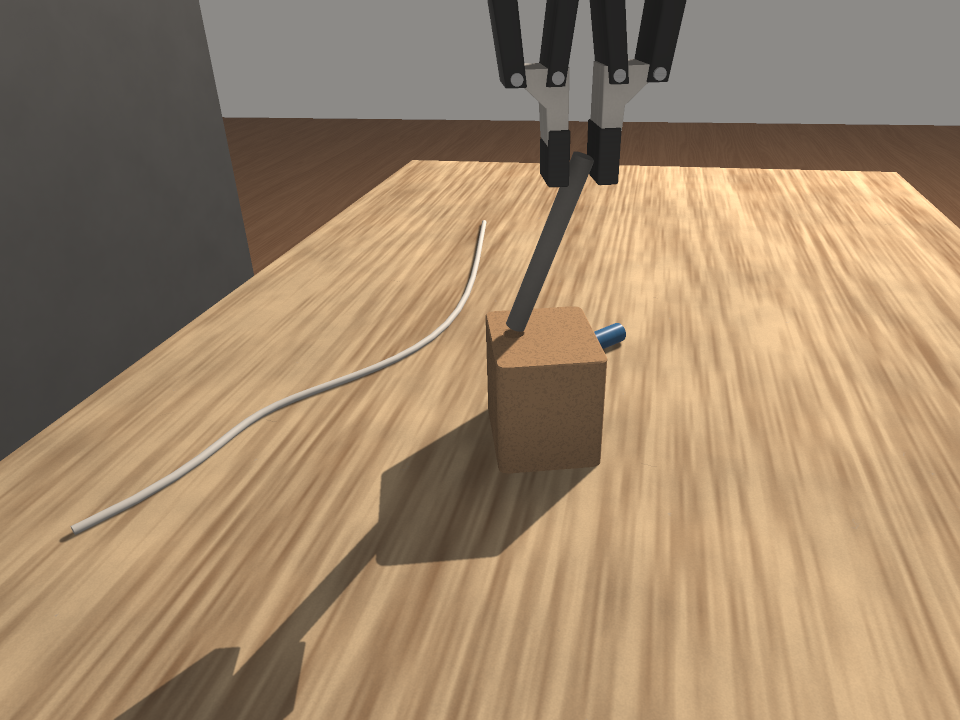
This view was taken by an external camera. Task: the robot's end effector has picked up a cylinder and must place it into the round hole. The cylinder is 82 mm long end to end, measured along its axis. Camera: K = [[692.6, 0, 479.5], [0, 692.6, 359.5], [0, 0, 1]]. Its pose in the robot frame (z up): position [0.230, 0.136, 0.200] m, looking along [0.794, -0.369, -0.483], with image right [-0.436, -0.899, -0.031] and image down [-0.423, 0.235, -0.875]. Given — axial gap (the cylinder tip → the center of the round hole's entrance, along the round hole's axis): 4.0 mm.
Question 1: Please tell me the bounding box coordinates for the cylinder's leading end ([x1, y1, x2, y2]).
[506, 320, 524, 331]
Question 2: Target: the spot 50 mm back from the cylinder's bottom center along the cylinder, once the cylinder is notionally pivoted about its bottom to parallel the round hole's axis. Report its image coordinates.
(514, 220)
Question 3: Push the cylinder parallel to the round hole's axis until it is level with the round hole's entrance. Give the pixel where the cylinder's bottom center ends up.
(515, 334)
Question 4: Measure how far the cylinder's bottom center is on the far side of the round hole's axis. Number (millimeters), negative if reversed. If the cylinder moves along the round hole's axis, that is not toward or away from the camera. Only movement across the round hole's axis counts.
-0.9
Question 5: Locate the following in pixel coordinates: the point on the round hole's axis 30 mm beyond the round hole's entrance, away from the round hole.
(512, 272)
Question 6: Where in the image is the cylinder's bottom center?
(515, 326)
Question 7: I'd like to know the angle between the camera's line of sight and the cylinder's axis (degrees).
64°
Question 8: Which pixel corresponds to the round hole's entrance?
(513, 333)
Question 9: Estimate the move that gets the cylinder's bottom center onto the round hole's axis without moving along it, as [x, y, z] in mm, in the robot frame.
[1.3, 0.5, 0.0]
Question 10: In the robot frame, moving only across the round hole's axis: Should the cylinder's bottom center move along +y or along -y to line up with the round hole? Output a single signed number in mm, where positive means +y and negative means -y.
0.5
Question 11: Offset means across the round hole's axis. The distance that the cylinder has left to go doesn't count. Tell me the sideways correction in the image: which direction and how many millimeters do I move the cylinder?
Left, 1.0 mm
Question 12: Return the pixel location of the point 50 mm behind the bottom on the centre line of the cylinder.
(555, 227)
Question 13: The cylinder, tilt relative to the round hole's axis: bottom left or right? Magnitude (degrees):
Left, 20°
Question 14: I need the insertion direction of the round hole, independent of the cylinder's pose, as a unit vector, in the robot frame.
[0.00, 0.00, -1.00]
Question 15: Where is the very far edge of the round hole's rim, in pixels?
(513, 328)
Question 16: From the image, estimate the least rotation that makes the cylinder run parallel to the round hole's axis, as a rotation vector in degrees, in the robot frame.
[-17, 11, 0]
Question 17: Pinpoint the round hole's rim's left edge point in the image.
(502, 333)
